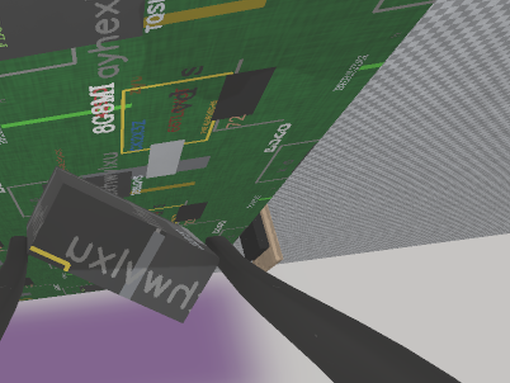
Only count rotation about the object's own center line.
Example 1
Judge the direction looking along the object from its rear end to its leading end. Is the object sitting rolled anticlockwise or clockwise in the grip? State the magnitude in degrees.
26° clockwise
